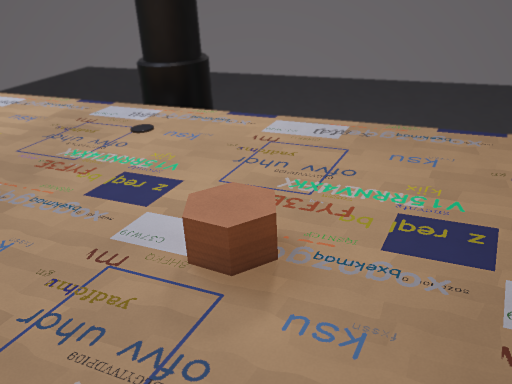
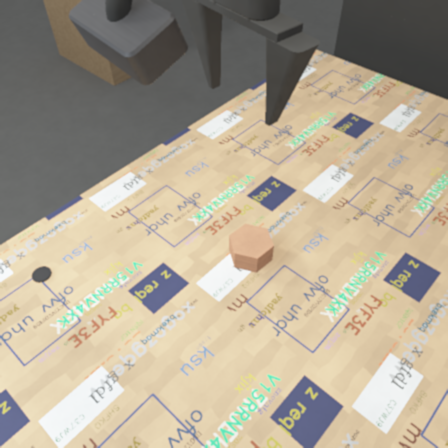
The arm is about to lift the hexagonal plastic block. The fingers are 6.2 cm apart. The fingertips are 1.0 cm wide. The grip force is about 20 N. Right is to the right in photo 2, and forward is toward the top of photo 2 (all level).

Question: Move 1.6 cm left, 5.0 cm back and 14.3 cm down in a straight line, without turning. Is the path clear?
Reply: Yes.
